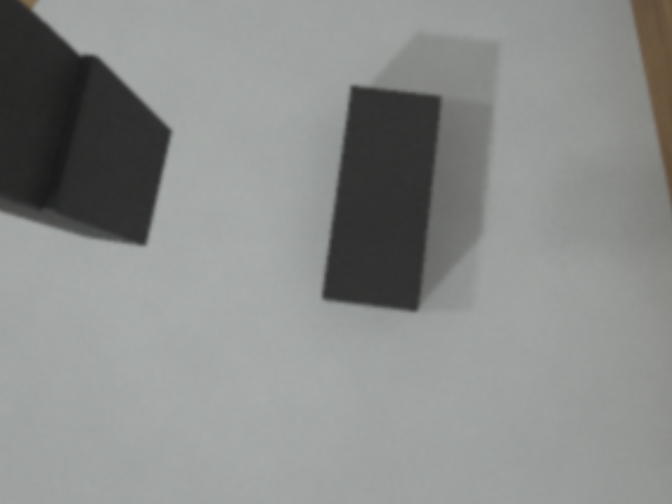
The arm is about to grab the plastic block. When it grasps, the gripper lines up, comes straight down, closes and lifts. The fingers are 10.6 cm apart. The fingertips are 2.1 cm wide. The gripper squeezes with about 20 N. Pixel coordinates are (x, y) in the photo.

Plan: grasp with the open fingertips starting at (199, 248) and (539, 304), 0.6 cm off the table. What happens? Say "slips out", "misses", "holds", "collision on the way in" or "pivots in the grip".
holds
